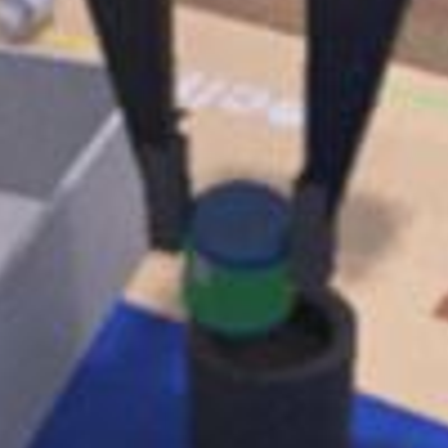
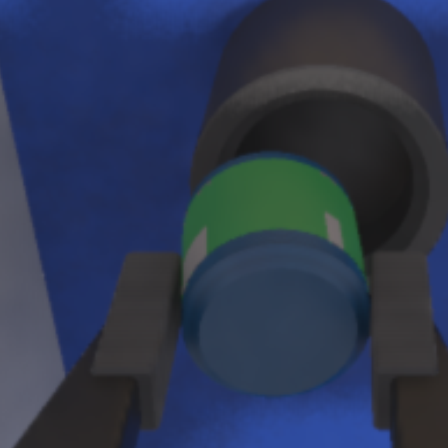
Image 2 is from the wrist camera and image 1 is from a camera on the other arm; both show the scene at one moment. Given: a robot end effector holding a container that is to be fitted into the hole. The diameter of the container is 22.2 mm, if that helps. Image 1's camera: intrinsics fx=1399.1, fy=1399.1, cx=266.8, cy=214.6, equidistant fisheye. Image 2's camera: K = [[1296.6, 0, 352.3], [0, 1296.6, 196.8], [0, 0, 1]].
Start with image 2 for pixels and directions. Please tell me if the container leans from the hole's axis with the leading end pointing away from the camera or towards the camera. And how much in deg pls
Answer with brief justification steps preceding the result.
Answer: If it were straight, the container would be seen about 26° from end-on
It's seen about 32° from end-on
Its back end leans 32 - 26 = 6° away from the camera, so its leading end points towards the camera
=> Towards, 6°

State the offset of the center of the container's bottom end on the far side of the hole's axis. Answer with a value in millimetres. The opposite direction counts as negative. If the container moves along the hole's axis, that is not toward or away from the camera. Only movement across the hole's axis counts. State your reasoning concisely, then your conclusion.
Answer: Image 2: leading end at [268, 218], hole at [321, 190]
Image 1: leading end at [236, 303], hole at [272, 321]
Let g be the gap along the axis, d the offset away from image 2's camera, and s the offset to the right in image 2
s ≈ -6.6 mm
In image 2 it looks 4.0 mm out along the axis: 0.42 g + 0.91 d + 0.04 s = 4.0
In image 1 it looks 3.3 mm out along the axis: 0.77 g - 0.57 d - 0.28 s = 3.3
Solving: g = 4.0 mm, d = 2.8 mm
=> +2.8

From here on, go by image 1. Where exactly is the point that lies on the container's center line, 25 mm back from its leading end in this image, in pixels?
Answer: [244, 211]

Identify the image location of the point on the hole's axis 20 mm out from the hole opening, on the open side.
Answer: [274, 240]

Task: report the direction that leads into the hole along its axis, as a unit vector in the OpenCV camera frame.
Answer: [-0.02, 0.82, 0.57]

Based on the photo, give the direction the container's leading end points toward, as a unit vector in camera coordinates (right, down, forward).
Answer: [-0.07, 0.74, 0.67]

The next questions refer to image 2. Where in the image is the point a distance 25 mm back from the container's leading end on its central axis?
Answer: [278, 333]

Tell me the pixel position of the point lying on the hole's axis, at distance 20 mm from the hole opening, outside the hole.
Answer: [317, 261]

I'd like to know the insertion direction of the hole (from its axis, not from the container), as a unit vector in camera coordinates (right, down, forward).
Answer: [0.00, -0.43, 0.90]

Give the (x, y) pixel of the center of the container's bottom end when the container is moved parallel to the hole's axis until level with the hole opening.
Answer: [270, 205]

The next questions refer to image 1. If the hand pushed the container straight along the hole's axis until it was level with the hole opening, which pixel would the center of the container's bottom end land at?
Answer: [236, 319]

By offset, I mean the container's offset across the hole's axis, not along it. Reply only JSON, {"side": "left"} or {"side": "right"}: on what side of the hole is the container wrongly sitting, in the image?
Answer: {"side": "left"}

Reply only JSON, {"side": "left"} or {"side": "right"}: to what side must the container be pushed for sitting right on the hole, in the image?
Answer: {"side": "right"}
